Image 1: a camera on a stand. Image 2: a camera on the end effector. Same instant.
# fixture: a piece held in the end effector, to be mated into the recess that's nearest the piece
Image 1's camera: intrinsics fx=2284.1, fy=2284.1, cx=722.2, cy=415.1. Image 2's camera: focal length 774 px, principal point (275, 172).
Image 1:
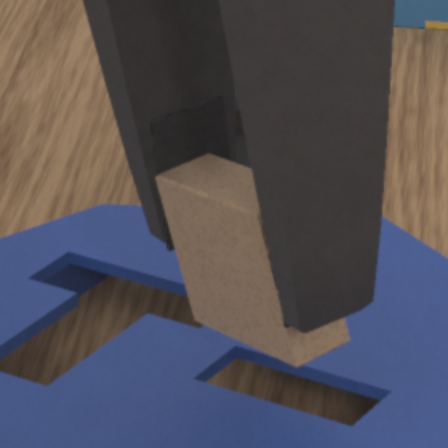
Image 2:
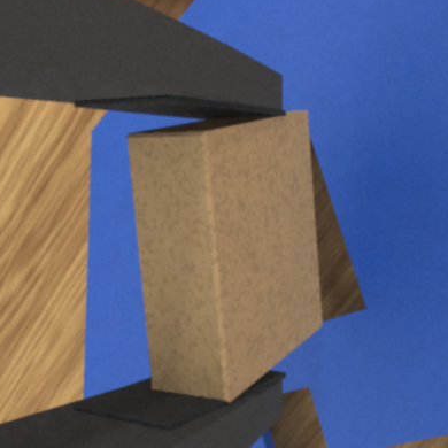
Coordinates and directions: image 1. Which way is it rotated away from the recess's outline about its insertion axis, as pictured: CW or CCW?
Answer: CW
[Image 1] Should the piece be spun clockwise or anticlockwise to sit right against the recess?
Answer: anticlockwise
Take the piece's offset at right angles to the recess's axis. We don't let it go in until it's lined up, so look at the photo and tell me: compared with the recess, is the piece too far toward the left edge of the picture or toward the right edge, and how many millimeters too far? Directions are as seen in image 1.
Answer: Toward the left edge, 2.7 mm
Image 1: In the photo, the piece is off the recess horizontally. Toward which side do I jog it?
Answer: The right side
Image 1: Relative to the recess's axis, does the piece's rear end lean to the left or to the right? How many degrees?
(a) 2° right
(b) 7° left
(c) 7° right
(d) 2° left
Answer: b
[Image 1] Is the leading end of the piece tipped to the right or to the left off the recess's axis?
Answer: Right
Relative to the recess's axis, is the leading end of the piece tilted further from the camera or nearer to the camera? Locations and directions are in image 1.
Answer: Nearer
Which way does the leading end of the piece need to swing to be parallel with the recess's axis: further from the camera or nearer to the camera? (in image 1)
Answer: Further
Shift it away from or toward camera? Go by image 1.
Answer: Away
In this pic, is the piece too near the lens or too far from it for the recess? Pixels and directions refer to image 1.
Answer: Too near
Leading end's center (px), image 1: (271, 332)
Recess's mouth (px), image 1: (292, 385)
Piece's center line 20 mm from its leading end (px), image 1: (245, 233)
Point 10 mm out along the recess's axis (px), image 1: (287, 339)
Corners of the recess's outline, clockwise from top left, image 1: (192, 378), (235, 345), (392, 391), (351, 426)
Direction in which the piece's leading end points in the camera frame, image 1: [0.13, 0.87, 0.48]
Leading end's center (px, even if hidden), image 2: (282, 218)
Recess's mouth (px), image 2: (301, 220)
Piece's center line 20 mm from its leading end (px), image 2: (217, 249)
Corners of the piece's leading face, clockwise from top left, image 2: (244, 116), (306, 113), (320, 321), (260, 316)
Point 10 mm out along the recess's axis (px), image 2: (273, 224)
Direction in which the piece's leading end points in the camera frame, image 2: [0.45, -0.15, 0.88]
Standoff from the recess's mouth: 13.7 mm
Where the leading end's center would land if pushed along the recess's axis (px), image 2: (321, 214)
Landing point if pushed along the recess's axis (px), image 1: (278, 395)
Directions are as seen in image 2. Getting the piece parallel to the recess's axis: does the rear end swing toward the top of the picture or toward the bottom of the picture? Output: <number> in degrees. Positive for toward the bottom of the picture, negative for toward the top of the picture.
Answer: -9
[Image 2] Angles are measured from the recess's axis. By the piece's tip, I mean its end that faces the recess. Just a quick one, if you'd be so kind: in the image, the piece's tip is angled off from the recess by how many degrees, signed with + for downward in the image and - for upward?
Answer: -9°
